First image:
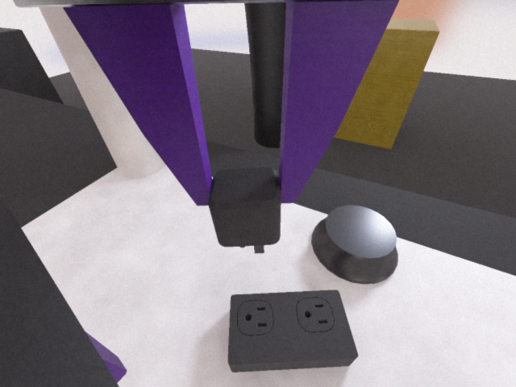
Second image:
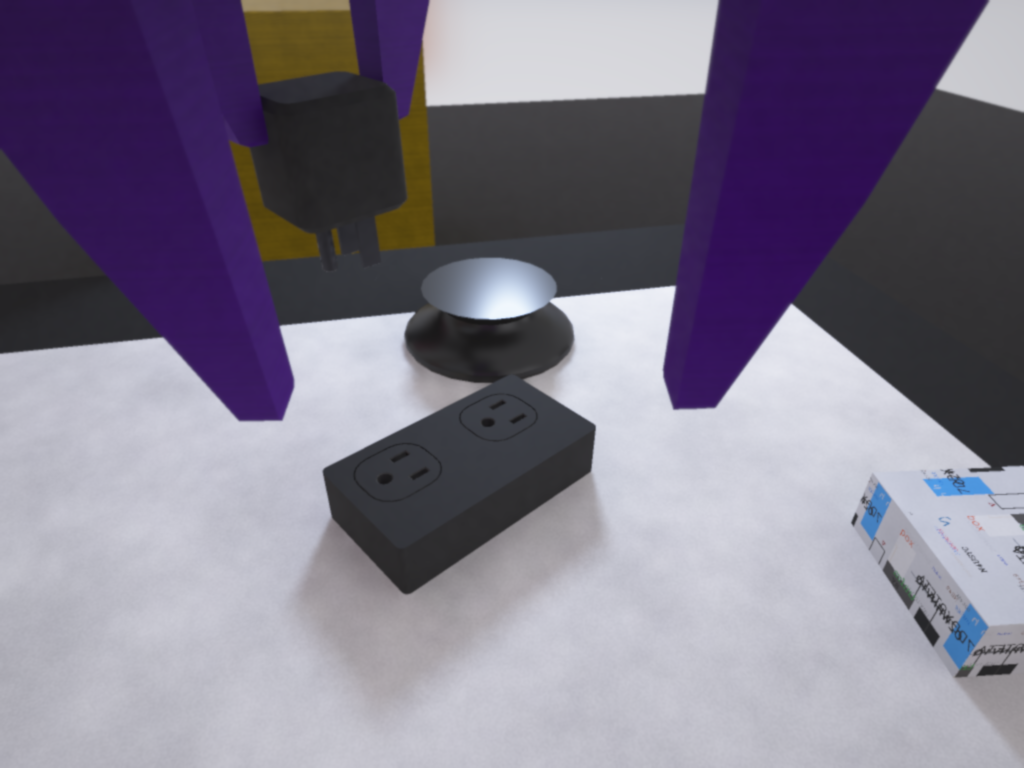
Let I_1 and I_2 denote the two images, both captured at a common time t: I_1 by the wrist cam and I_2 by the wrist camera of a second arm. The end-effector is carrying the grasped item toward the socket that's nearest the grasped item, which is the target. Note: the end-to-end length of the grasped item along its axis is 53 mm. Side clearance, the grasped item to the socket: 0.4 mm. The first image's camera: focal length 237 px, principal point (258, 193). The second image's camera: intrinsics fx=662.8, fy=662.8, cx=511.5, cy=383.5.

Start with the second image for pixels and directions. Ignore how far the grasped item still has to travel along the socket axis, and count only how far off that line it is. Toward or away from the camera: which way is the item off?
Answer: Away from the camera
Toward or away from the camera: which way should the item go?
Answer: Toward the camera
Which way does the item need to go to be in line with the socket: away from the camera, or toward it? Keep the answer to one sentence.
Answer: It needs to go toward the camera.
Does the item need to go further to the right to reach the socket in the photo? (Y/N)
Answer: Y
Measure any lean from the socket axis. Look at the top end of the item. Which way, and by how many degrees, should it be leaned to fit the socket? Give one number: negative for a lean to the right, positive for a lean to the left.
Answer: -2°
